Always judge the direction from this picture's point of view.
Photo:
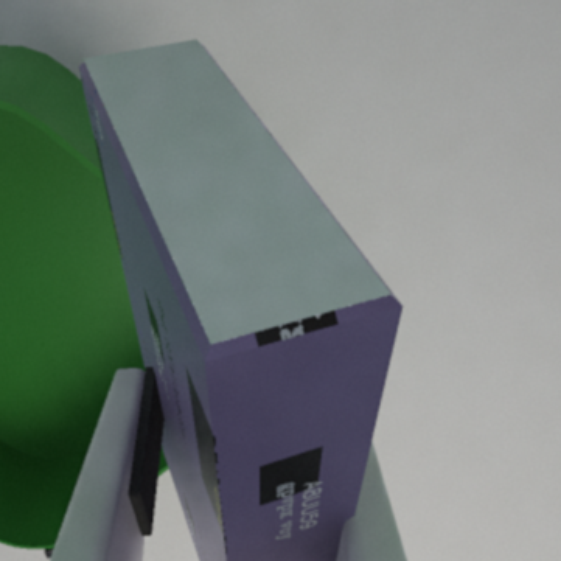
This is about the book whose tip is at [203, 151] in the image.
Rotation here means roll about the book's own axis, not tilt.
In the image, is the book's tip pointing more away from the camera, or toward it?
toward
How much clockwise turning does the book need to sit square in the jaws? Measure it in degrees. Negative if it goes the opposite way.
+20
